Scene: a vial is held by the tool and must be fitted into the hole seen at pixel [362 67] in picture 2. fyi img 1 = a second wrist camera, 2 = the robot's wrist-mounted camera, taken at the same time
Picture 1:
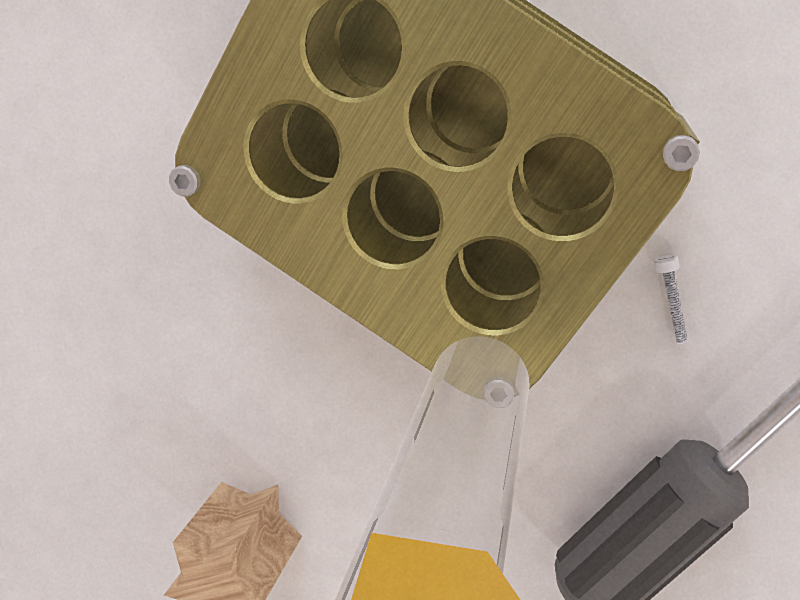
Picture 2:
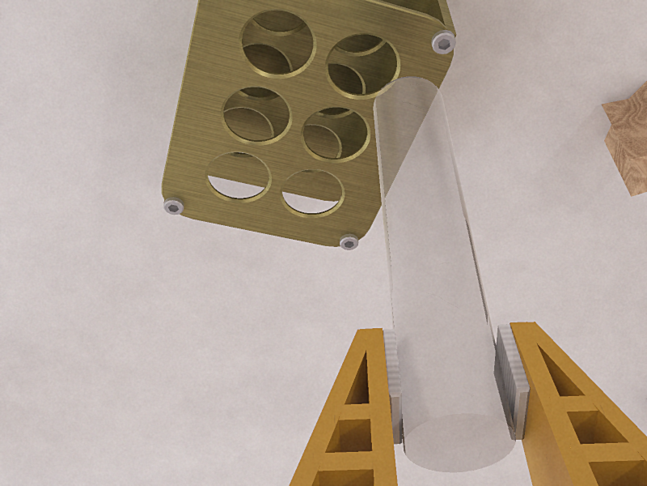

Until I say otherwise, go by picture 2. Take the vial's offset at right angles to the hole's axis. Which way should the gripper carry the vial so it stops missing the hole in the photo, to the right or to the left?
It should carry it to the left.
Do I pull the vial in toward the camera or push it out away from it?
Push it out away from the camera, 2 mm.
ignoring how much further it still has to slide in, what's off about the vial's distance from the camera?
it's too close
